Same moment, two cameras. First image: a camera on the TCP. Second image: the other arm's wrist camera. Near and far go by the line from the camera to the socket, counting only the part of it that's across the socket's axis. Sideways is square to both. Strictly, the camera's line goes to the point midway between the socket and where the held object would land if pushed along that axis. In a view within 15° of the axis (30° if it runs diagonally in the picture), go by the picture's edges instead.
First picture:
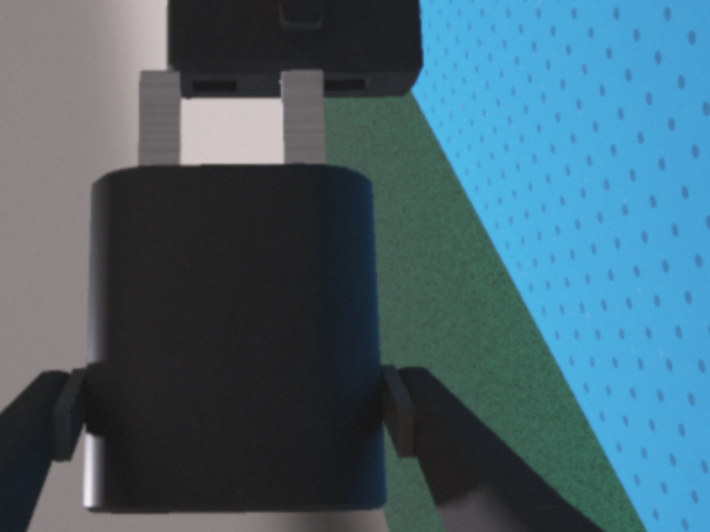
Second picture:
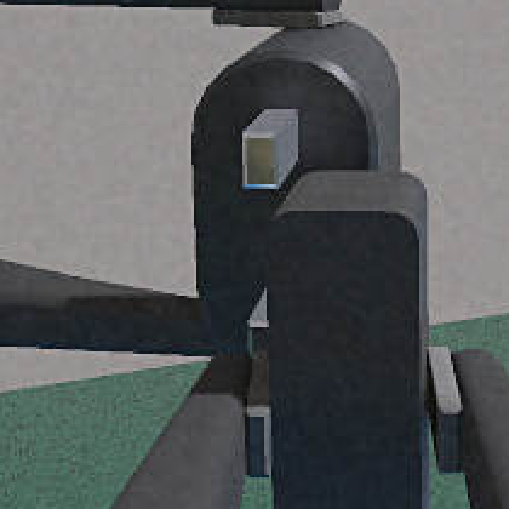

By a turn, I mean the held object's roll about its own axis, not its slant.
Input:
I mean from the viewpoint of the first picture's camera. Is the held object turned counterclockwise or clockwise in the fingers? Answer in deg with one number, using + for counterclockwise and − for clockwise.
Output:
0
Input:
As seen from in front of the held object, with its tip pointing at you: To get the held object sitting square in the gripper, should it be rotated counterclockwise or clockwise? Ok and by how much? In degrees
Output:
0°
